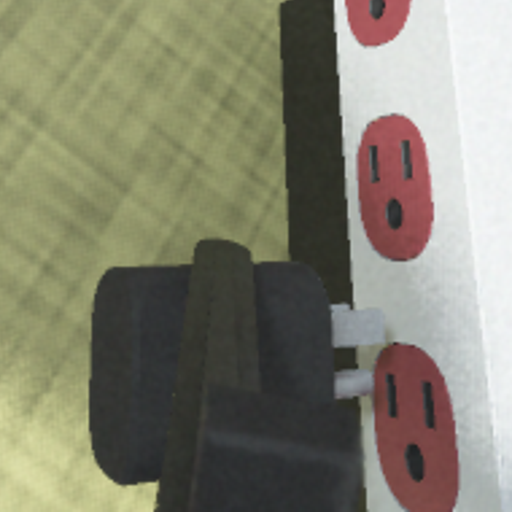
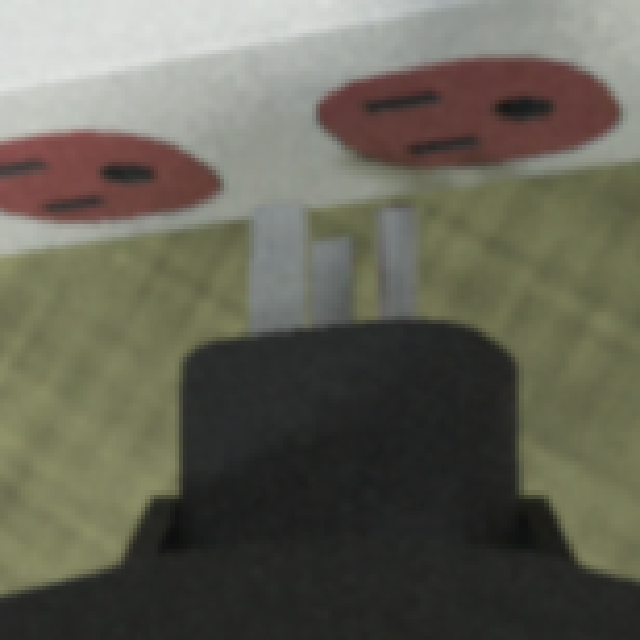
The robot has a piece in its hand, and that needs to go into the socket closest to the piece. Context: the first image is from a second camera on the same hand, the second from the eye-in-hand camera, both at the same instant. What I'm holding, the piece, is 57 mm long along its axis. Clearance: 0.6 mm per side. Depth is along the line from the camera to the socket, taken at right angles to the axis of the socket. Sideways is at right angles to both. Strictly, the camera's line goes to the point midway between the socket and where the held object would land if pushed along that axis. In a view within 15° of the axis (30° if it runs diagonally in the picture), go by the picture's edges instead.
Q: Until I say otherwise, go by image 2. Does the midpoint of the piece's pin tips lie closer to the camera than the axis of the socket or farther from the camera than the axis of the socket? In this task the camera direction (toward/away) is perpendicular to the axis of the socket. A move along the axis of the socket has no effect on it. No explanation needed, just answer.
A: Farther
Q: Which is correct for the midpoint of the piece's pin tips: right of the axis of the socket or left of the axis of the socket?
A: Left
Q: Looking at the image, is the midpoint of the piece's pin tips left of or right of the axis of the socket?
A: Left
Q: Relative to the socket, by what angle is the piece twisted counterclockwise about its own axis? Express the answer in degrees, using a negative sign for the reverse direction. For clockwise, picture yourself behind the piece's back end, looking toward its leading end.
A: -1
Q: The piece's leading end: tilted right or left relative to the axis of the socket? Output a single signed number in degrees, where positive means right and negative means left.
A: 0
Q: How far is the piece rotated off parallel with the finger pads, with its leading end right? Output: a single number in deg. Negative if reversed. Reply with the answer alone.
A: 0
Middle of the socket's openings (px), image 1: (411, 428)
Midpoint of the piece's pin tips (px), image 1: (367, 349)
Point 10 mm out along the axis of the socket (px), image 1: (371, 433)
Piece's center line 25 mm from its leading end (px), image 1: (261, 358)
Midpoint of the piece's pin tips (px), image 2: (348, 217)
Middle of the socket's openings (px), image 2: (469, 118)
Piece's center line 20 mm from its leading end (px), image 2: (348, 397)
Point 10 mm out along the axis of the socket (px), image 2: (470, 209)
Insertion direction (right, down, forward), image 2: [0.00, -0.98, 0.19]
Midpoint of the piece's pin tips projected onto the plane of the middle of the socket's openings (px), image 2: (348, 144)
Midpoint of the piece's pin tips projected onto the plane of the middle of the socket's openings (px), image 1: (399, 347)
